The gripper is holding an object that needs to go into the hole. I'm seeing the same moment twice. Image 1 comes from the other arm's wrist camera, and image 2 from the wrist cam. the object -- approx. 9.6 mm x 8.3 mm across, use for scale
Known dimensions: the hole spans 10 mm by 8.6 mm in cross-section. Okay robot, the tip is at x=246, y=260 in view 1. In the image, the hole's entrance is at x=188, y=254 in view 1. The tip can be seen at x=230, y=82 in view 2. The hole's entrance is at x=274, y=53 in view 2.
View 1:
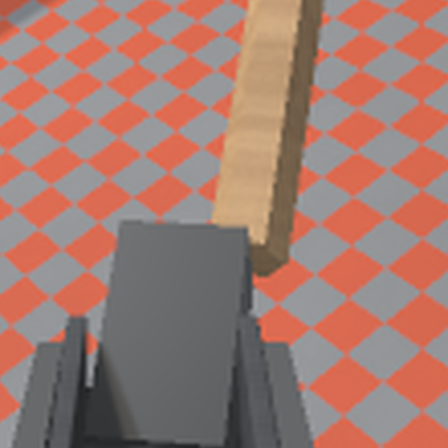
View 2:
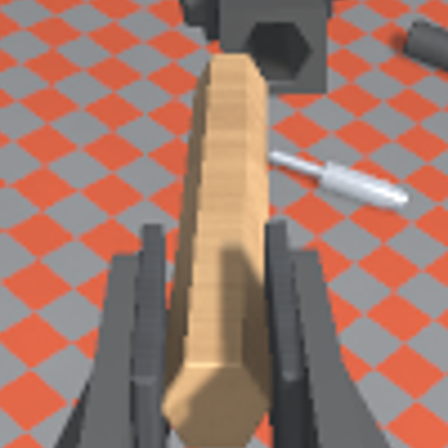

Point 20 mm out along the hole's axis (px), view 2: x=285, y=119
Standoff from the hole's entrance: 2 mm
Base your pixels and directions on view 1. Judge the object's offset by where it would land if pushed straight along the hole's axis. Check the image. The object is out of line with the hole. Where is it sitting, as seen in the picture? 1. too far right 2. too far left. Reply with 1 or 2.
1
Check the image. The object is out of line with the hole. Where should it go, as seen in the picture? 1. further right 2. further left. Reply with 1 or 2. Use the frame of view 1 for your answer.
2
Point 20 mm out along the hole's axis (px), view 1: x=208, y=116
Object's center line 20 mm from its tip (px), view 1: x=268, y=114
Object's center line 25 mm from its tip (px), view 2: x=227, y=151
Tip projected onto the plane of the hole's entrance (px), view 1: x=244, y=273
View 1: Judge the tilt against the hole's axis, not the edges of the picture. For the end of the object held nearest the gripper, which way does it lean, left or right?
right
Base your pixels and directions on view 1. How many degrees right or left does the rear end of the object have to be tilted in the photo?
2° left.
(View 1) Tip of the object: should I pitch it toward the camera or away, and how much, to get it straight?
Toward, 6°
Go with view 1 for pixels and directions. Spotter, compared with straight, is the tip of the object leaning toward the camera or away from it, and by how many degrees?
Away from the camera, 6°
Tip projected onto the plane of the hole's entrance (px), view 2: x=230, y=77
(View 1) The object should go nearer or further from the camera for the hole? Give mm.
Nearer, 2 mm.
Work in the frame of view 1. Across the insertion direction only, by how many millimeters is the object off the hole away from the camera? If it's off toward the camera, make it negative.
+2 mm
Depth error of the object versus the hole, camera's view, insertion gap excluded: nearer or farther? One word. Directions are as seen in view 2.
farther
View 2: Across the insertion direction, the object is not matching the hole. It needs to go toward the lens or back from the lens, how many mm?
Toward the lens, 3 mm.
